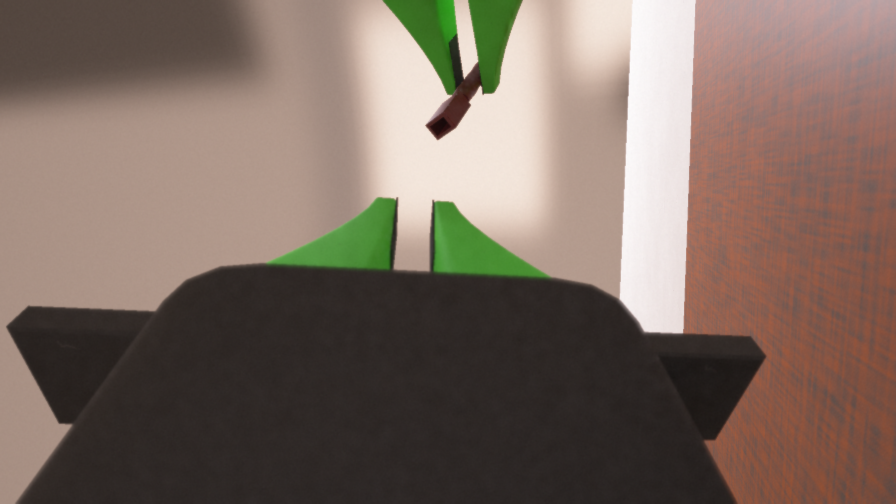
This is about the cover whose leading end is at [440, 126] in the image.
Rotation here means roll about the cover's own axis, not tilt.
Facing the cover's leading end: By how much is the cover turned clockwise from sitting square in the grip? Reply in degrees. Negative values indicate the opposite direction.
-32
